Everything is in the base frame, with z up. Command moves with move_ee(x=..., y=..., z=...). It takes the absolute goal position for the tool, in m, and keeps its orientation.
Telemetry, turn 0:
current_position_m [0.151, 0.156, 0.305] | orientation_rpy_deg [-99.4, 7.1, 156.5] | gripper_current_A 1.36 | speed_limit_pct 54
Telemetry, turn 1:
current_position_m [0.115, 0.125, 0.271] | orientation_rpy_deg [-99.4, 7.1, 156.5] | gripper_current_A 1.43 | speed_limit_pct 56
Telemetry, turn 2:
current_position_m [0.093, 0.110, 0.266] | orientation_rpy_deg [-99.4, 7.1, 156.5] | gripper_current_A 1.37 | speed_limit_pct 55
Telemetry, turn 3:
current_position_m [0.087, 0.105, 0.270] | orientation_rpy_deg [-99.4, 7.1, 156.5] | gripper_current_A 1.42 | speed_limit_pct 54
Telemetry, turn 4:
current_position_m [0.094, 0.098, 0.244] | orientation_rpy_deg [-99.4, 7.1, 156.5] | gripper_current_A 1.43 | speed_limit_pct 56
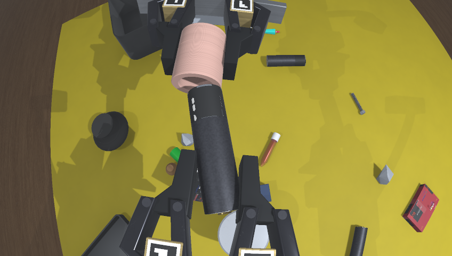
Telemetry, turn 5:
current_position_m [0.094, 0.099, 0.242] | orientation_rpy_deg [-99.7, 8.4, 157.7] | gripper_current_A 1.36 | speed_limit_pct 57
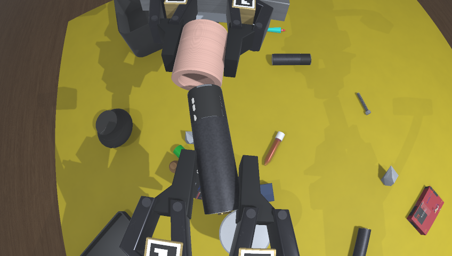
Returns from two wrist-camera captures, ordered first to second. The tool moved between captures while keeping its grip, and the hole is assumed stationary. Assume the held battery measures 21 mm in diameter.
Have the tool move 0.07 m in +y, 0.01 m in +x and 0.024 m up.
move_ee(x=0.104, y=0.169, z=0.266)
